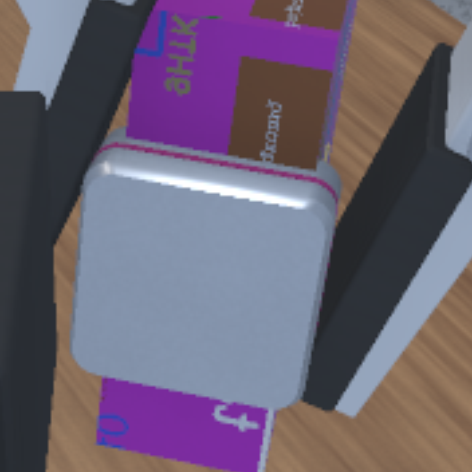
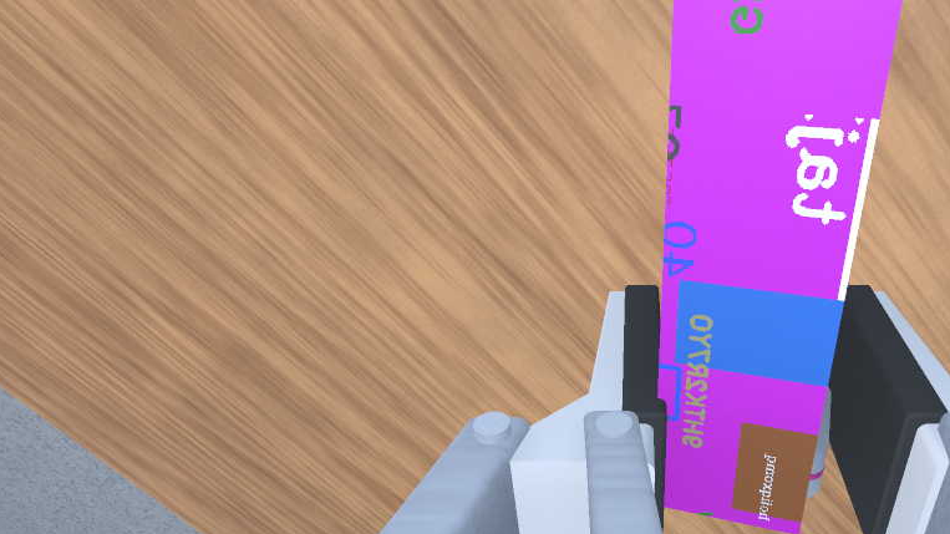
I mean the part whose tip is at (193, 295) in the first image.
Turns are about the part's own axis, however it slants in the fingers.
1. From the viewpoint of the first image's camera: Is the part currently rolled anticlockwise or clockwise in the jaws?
anticlockwise

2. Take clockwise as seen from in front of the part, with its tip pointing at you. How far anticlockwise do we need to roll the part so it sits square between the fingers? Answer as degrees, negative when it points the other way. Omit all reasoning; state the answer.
-16

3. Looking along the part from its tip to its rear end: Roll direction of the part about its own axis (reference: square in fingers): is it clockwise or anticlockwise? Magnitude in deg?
anticlockwise, 16 degrees
